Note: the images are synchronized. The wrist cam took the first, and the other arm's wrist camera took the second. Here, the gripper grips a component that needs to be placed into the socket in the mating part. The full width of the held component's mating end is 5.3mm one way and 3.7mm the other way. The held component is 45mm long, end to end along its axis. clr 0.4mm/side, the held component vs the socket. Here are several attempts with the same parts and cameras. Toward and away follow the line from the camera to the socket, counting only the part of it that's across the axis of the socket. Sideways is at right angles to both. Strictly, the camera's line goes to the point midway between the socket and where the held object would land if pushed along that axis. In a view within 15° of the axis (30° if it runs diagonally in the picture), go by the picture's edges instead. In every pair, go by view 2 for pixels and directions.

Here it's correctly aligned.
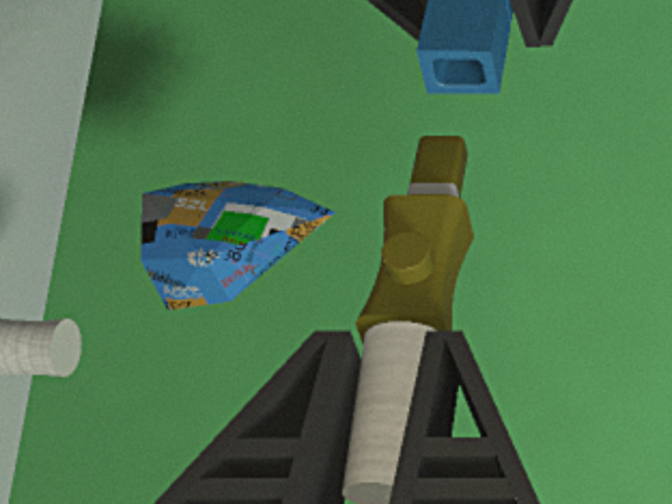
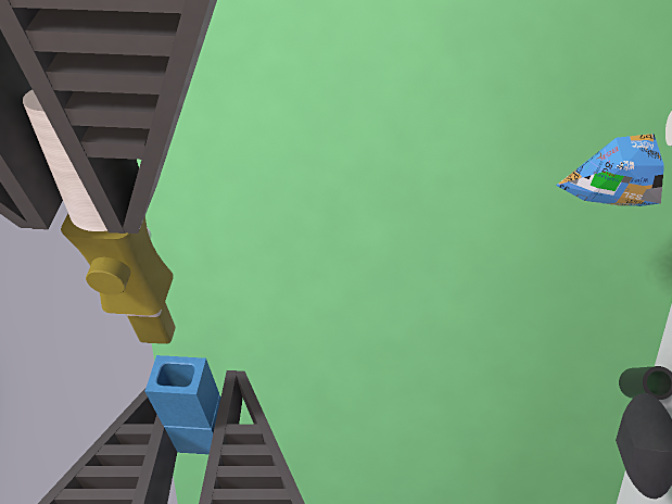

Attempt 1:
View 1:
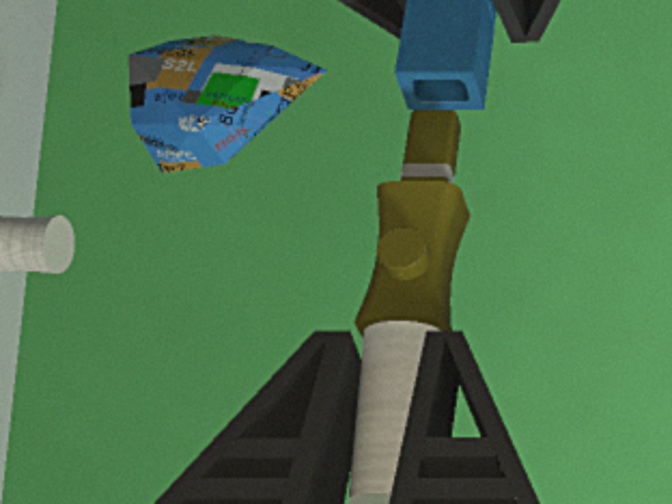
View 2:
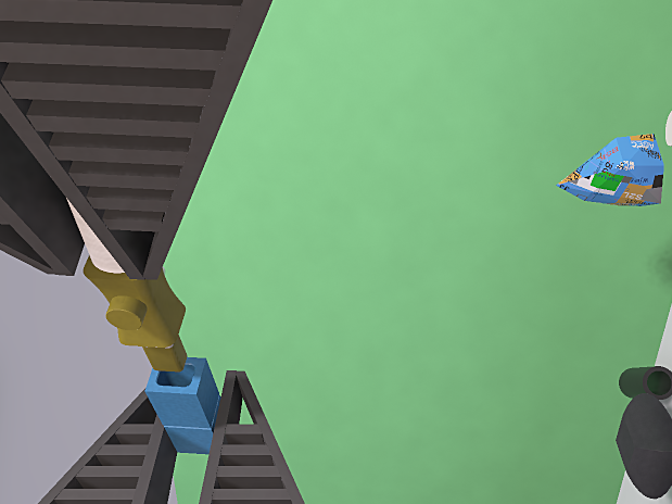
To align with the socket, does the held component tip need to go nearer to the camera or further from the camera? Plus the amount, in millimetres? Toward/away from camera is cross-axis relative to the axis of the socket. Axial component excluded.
0.0 mm
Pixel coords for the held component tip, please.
[170, 362]
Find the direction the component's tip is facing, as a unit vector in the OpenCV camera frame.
[0.01, 0.62, 0.79]

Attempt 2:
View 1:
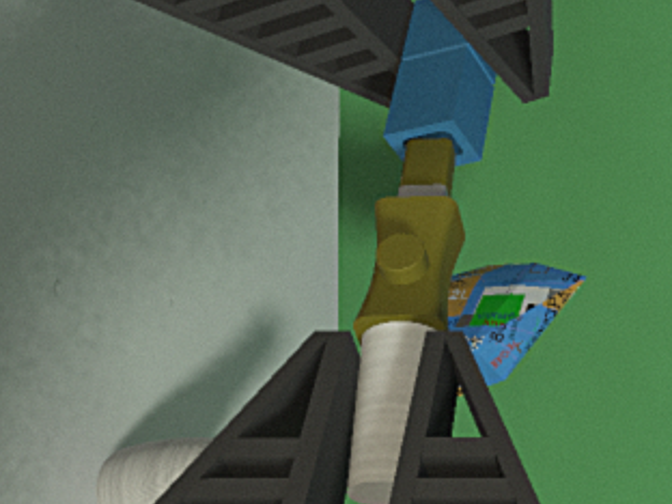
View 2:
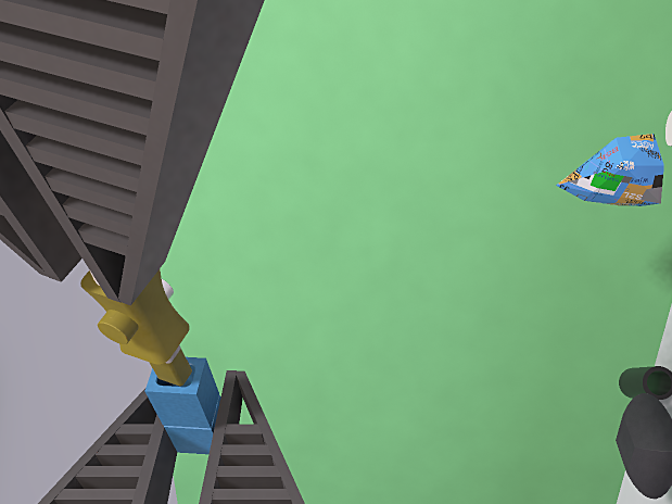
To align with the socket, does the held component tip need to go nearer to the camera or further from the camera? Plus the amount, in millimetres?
Further, 0.1 mm
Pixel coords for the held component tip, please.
[175, 374]
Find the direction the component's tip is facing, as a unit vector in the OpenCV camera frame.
[0.05, 0.62, 0.78]

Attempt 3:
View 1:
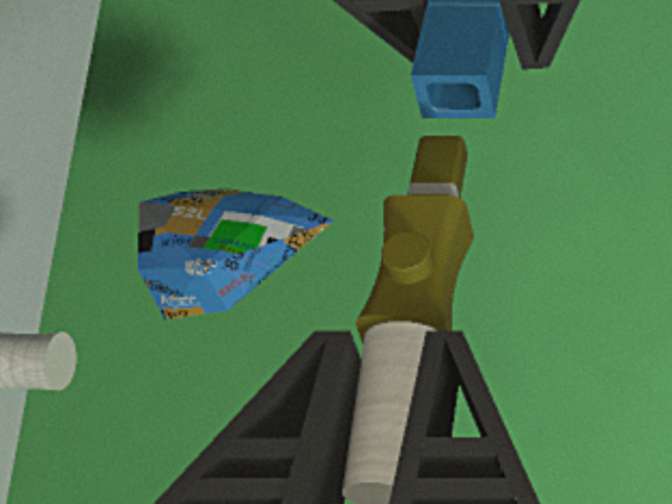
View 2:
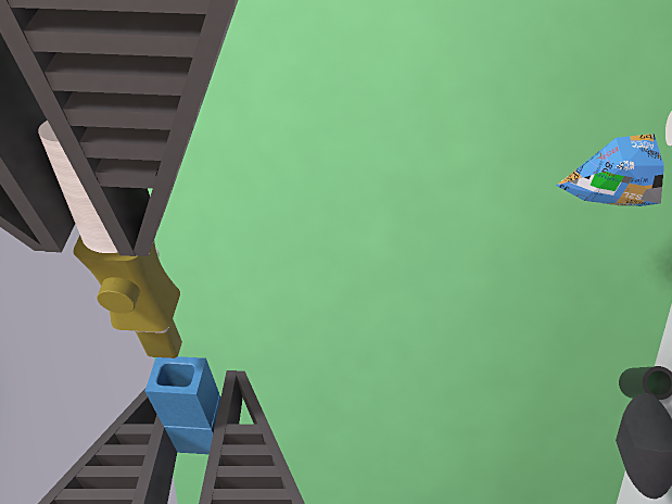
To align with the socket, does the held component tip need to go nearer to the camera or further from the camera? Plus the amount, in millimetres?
Nearer, 0.1 mm
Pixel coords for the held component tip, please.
[164, 348]
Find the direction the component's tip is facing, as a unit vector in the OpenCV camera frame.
[0.00, 0.62, 0.79]

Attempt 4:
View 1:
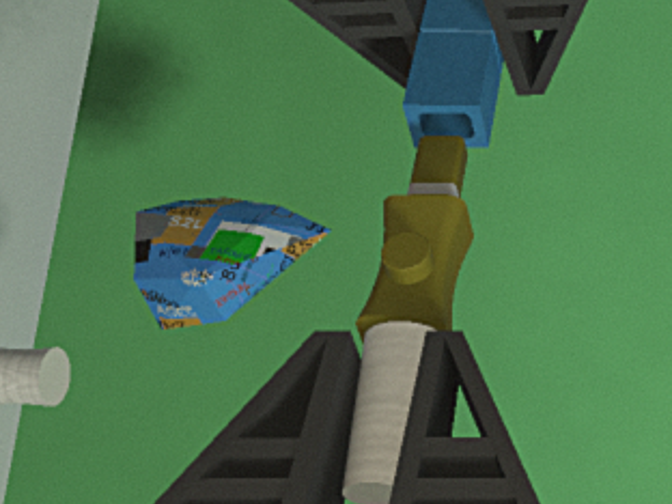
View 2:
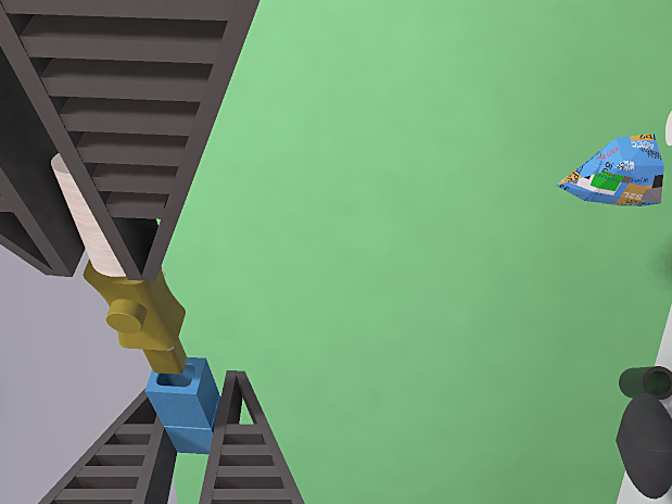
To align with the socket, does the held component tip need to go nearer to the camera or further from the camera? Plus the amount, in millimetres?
Nearer, 0.1 mm
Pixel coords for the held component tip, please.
[170, 364]
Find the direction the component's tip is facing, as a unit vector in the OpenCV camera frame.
[0.01, 0.62, 0.79]
